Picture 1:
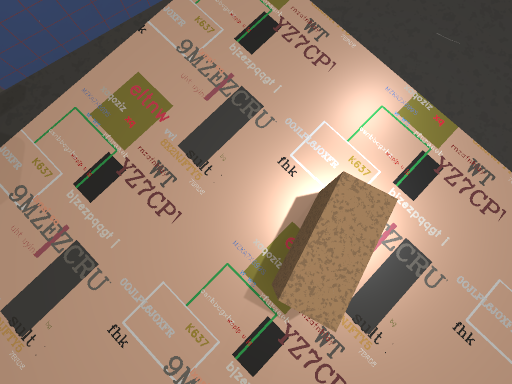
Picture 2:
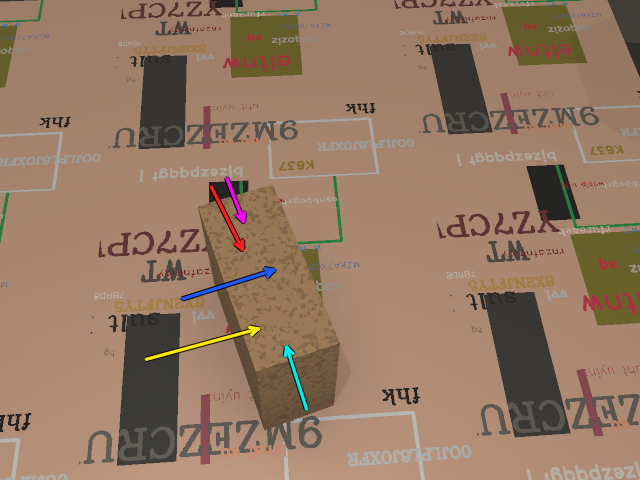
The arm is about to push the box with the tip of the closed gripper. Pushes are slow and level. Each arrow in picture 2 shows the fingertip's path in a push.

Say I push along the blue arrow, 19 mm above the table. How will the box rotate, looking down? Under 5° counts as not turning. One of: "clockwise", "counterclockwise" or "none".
clockwise
